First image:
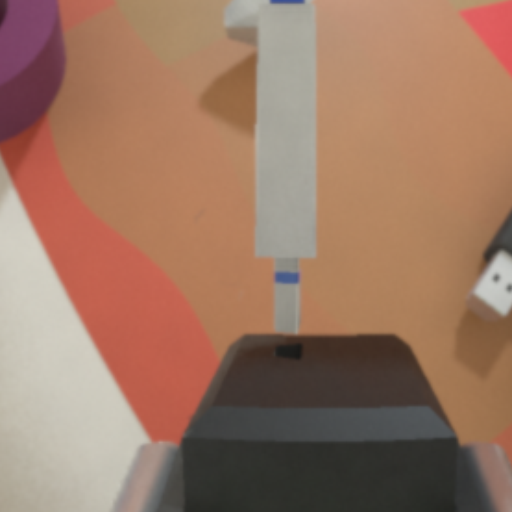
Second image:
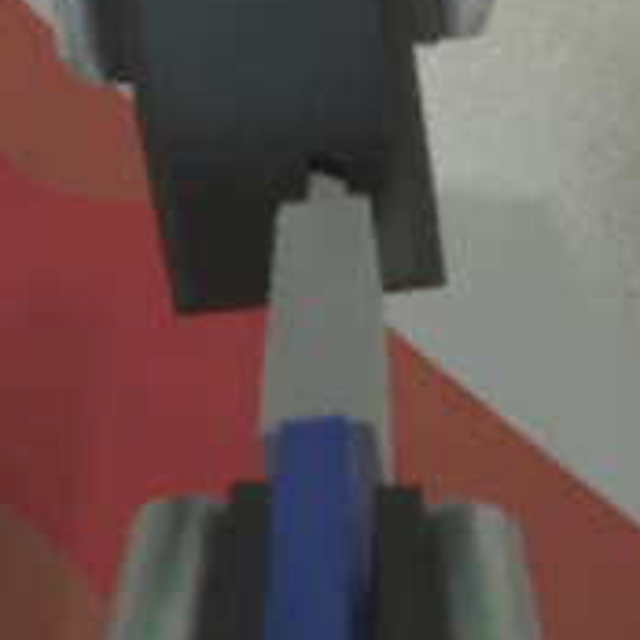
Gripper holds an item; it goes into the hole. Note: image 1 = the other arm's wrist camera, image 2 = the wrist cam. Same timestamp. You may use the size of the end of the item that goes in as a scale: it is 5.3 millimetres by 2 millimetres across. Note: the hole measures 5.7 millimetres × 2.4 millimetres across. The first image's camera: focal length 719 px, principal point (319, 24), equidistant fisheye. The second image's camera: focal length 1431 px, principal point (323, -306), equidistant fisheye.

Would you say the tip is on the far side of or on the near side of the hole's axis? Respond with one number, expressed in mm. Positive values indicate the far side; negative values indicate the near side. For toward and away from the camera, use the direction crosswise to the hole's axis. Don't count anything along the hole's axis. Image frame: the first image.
+0.1

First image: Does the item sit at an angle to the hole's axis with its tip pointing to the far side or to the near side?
Near side

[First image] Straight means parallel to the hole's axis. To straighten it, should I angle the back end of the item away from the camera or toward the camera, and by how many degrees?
Toward the camera, 5 degrees
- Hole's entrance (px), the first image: (288, 351)
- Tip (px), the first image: (287, 329)
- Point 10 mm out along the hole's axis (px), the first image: (288, 238)
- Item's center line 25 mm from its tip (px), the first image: (288, 47)
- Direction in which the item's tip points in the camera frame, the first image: [0.00, 0.96, -0.28]
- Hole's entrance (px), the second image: (332, 195)
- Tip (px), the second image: (333, 208)
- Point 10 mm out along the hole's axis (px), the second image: (328, 262)
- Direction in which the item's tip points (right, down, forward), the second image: [0.01, -0.11, 0.99]
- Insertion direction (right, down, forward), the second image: [0.03, -0.03, 1.00]
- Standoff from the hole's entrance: 2.0 mm
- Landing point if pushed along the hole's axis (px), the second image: (334, 196)
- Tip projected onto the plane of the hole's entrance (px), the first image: (287, 350)
